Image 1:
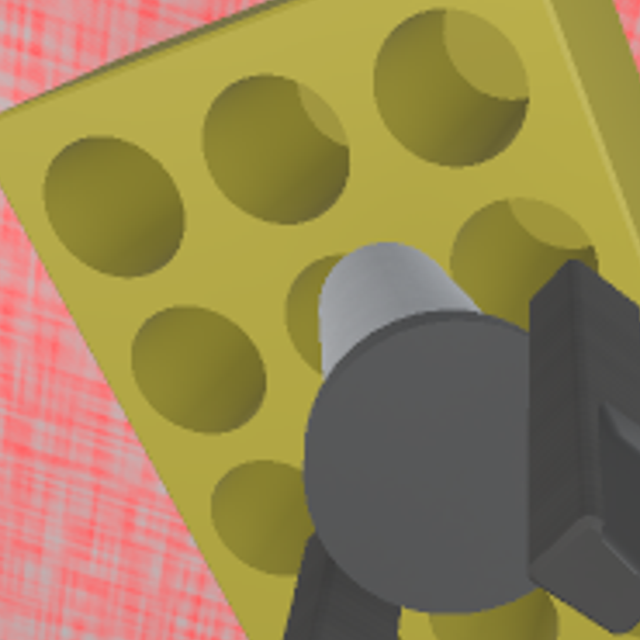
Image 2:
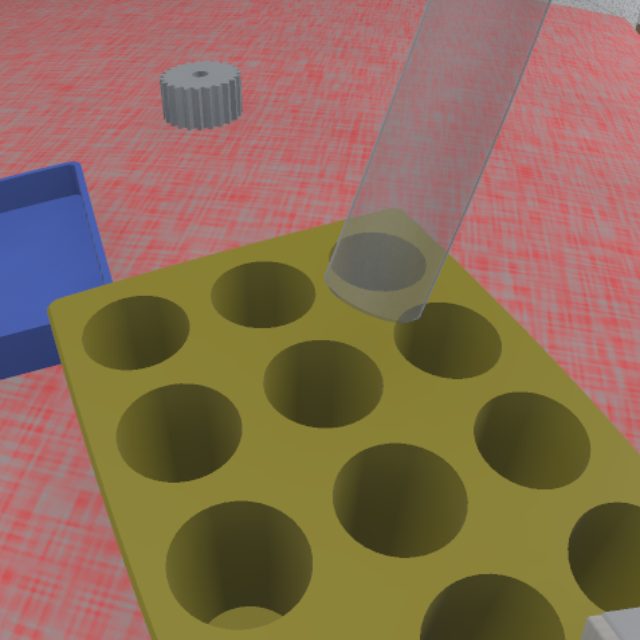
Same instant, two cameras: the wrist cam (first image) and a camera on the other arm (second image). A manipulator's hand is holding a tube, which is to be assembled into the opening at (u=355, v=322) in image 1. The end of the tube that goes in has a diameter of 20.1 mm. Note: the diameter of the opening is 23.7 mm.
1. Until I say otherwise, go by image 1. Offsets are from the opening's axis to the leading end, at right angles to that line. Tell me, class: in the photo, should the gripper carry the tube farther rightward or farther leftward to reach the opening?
It should carry it farther leftward.
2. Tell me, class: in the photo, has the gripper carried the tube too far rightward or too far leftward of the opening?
It has carried it too far rightward.
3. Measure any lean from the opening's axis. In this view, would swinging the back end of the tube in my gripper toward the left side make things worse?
No
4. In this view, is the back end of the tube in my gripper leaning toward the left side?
No
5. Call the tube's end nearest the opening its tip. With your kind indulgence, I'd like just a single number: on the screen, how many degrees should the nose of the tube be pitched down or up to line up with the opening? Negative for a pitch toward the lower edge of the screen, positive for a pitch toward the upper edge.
+14°
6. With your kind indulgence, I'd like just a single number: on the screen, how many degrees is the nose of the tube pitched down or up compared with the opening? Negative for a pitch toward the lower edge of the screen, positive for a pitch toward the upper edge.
-14°
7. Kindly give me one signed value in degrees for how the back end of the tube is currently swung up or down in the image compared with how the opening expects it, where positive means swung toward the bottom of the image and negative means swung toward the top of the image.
-14°
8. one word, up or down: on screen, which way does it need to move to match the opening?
down
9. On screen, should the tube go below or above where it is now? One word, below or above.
below
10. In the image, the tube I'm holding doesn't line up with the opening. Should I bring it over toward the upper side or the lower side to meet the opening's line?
lower
